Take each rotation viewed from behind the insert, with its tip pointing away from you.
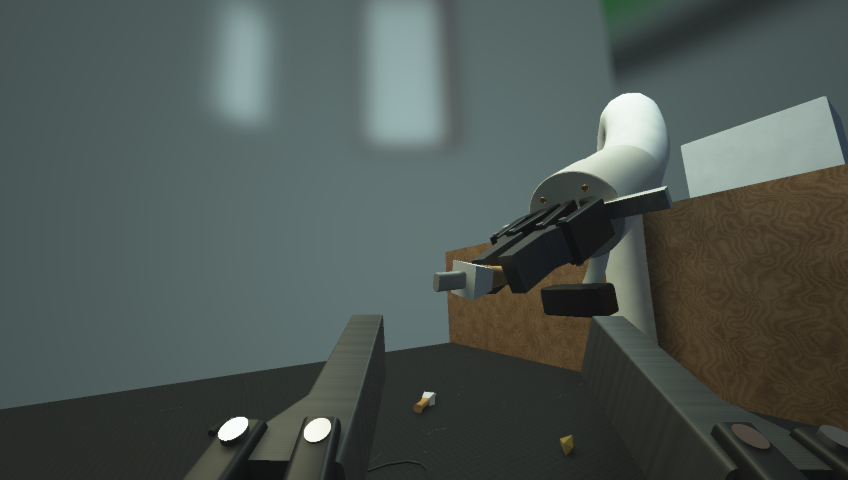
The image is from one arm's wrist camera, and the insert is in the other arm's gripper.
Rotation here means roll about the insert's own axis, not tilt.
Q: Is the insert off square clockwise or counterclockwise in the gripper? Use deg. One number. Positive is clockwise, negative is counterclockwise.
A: -15.2
